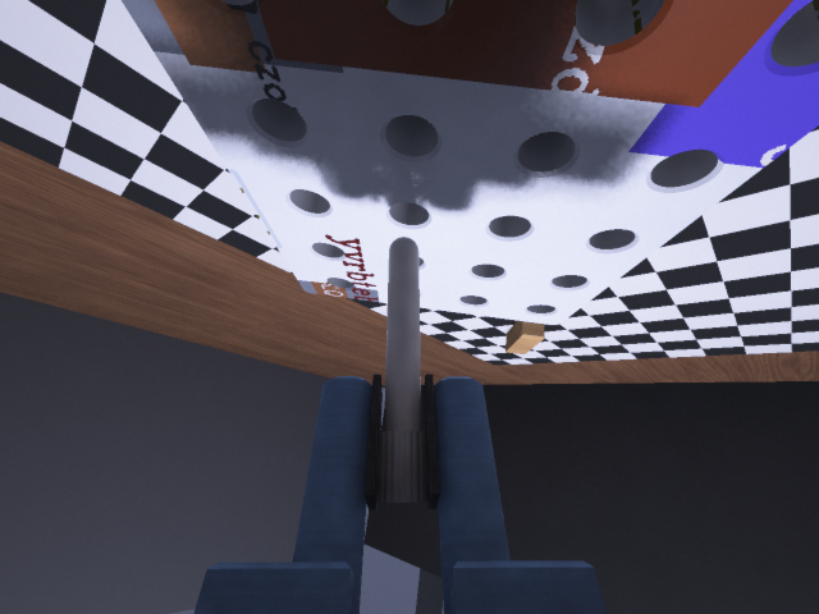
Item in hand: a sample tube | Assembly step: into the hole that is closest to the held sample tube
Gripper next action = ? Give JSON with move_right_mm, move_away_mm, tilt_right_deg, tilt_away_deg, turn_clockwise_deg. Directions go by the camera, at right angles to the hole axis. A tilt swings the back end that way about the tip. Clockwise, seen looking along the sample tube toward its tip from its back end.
{"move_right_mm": 0.3, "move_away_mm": 4.0, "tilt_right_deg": -7, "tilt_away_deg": 7, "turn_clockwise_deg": 0}
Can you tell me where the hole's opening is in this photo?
[408, 216]
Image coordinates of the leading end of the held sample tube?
[403, 239]
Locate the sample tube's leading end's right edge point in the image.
[410, 240]
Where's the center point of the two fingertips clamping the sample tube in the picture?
[403, 384]
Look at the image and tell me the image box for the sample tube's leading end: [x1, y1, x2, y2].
[397, 235, 410, 243]
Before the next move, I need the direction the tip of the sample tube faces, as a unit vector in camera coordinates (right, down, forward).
[0.00, -0.90, 0.44]
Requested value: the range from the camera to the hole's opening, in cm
12.1 cm
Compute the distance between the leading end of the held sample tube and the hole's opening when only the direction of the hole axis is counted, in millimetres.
10.7
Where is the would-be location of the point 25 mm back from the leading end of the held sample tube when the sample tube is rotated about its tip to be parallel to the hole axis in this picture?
[391, 321]
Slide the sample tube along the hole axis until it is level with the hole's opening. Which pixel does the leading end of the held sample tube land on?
[408, 209]
